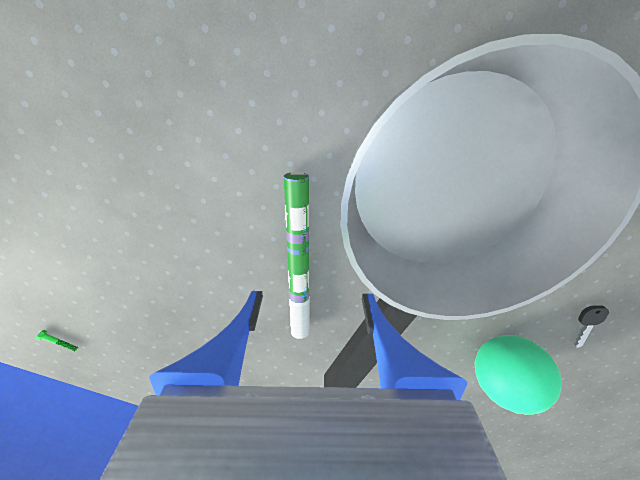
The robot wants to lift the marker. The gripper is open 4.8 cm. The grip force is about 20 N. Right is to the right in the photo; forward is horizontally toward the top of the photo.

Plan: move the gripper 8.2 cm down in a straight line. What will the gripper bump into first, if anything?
The pan
